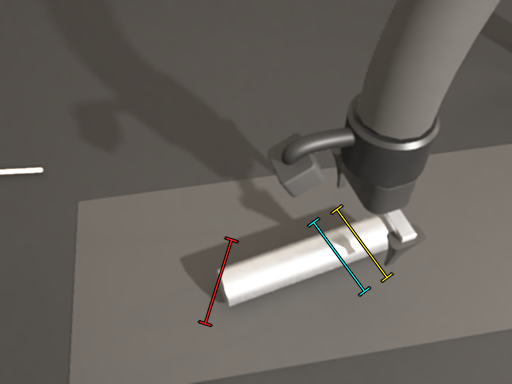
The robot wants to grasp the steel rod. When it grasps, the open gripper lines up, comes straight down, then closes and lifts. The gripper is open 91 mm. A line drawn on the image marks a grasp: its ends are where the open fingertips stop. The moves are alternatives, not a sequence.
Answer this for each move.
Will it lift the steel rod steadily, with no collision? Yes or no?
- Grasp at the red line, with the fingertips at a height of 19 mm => No
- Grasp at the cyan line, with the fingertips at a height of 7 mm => No
